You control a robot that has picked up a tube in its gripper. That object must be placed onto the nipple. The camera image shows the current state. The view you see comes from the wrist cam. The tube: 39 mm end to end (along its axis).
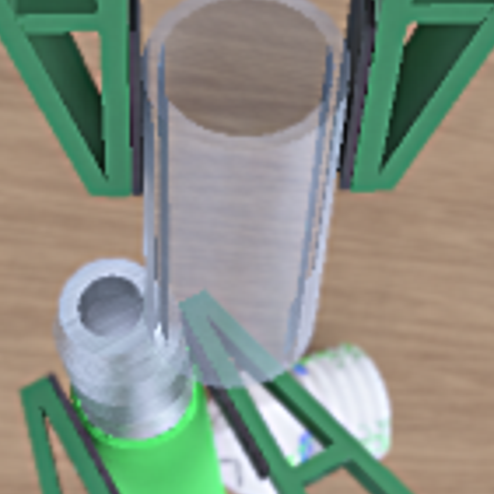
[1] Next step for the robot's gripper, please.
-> Swing the tube's back end 7° left and 8° towards the camera, pivoting on its leading end. Move the tube 11 mm left and 4 mm away from the camera. Then slide it straight on.

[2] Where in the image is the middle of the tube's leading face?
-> (229, 315)

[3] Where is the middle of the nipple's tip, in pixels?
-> (110, 306)

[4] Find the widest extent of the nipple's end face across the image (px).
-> 104

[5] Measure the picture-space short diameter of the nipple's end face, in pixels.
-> 96

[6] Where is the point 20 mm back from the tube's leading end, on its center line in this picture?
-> (236, 200)

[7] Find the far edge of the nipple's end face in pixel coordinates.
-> (100, 260)

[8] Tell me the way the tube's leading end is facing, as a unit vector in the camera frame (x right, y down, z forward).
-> [0.07, 0.46, 0.89]

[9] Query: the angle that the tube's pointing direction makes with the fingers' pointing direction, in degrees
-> 0

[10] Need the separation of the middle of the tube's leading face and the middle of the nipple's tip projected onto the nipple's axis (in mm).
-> 2

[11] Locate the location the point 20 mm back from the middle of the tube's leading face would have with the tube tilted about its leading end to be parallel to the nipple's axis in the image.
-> (217, 234)

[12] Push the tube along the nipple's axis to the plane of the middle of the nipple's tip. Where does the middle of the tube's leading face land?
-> (230, 321)

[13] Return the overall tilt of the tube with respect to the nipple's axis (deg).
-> 11
